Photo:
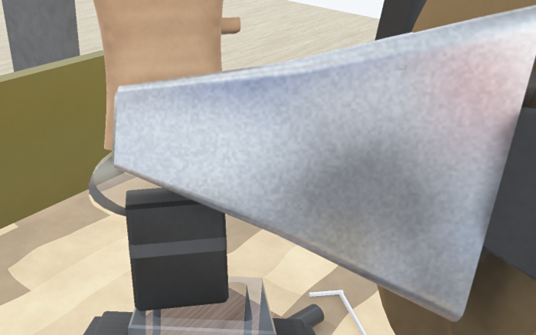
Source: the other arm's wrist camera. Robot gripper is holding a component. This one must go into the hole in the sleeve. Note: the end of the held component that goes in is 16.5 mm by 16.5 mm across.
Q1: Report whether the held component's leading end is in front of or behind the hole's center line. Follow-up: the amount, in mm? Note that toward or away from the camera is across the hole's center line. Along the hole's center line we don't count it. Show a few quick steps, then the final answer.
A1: Tip at [178, 289], hole at [203, 298]
Gap along the axis ≈ 0.9 mm
Pushed straight in, it lands at [178, 294]
Its miss has a component of 3.2 px away from the viewer
Scale that way ≈ 2.19 px/mm
Offset = 3.2 / 2.19 = 1.5 mm
Final answer: Behind, 1.5 mm
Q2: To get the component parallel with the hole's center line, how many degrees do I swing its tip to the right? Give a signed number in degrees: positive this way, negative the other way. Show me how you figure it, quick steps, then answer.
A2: Tip at [178, 289]
30 mm back along its center line: [167, 127]
If it were straight, that would be at [182, 127]
The difference has a component of 15.4 px to the left
At about 5.83 px/mm, that's 15.4 / 5.83 = 2.6 mm
Its back end leans asin(2.6 / 30) = 5° that way, so its tip points to the right
Final answer: -5
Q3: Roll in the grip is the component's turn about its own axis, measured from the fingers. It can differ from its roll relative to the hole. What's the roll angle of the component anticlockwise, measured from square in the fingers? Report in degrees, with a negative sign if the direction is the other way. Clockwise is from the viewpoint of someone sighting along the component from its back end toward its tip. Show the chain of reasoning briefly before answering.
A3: Across its tip, its midline runs from [137, 293] to [220, 285]
Square in the fingers, that would run from [137, 291] to [220, 288]
So it's rolled about 8° anticlockwise
Final answer: 8
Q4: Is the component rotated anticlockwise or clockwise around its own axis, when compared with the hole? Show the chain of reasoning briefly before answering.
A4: Across its tip, its midline runs from [137, 293] to [220, 285]
Matched to the hole, that would run from [137, 291] to [220, 288]
So it's rolled about 8° anticlockwise
Final answer: Anticlockwise
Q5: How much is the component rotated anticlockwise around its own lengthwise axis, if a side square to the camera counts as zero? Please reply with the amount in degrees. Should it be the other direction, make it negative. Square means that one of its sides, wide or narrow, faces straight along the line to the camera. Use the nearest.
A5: 3
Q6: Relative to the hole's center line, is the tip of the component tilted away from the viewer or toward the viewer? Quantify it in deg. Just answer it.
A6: 0°
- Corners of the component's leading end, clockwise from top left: [136, 278], [213, 271], [227, 302], [137, 311]
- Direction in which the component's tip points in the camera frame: [0.06, 0.96, 0.28]
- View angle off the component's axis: 67°
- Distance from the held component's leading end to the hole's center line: 4.8 mm
